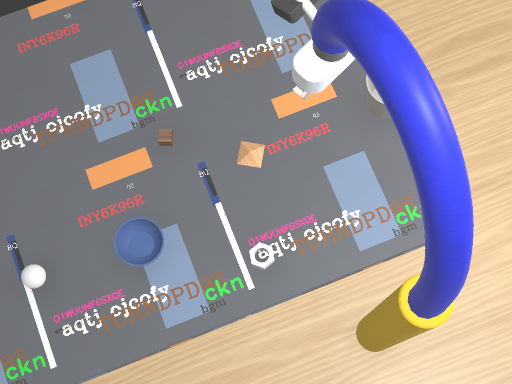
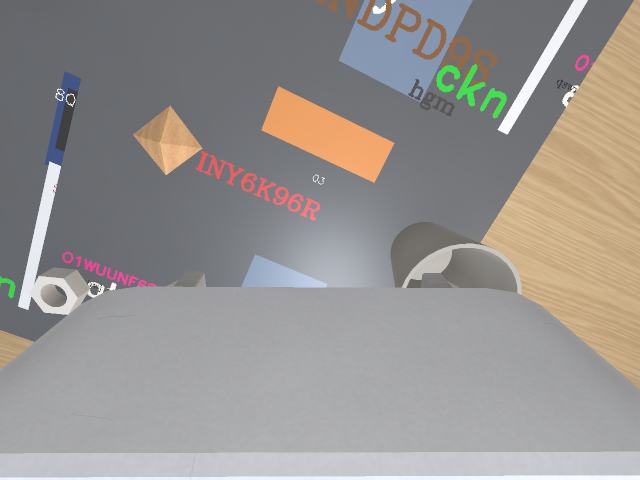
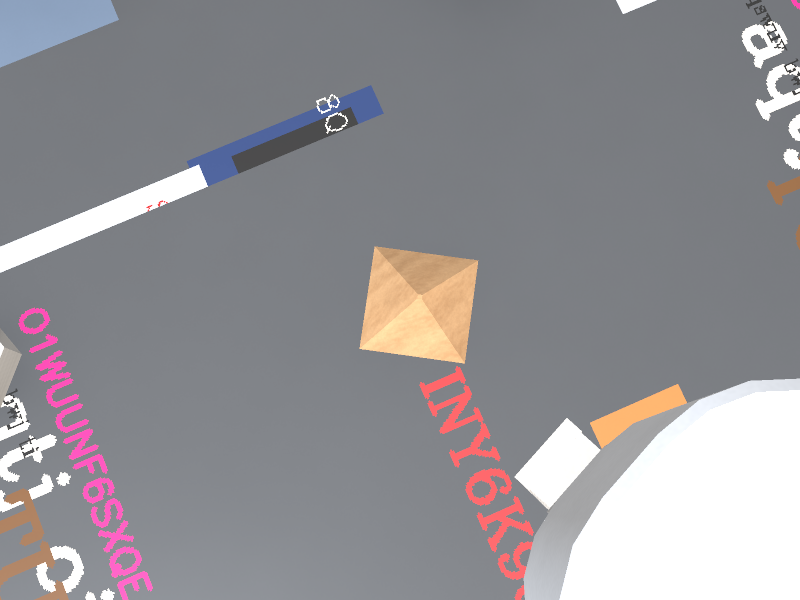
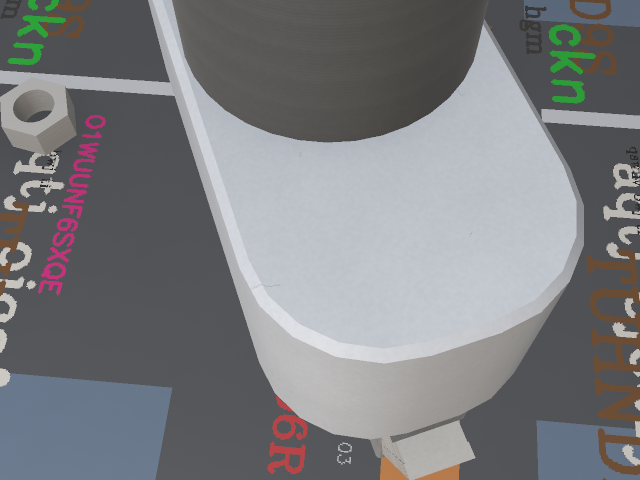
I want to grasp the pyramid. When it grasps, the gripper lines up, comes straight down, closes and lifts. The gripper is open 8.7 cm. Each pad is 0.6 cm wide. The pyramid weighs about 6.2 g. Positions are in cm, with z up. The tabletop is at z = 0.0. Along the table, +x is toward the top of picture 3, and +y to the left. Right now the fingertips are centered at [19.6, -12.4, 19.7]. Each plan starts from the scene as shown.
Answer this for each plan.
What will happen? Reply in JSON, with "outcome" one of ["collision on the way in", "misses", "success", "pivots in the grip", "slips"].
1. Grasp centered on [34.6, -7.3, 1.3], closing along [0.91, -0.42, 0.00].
{"outcome": "slips"}
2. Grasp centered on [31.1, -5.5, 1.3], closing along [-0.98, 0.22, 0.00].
{"outcome": "slips"}
